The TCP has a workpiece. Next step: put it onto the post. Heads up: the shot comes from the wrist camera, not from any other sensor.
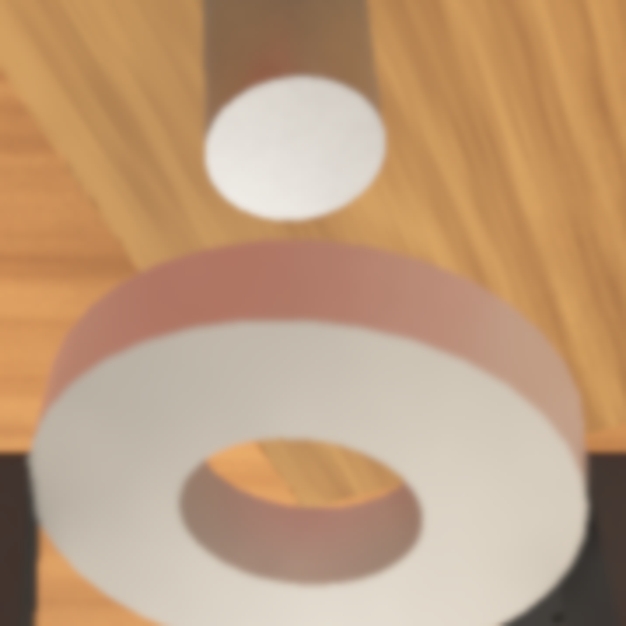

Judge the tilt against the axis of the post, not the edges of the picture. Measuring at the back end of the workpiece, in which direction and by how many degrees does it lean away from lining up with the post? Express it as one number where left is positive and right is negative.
+8°

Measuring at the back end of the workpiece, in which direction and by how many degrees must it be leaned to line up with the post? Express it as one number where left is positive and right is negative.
-8°

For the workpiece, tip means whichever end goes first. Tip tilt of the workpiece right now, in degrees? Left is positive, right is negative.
-8°

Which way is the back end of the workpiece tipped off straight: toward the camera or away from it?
The back end is tipped toward the camera.
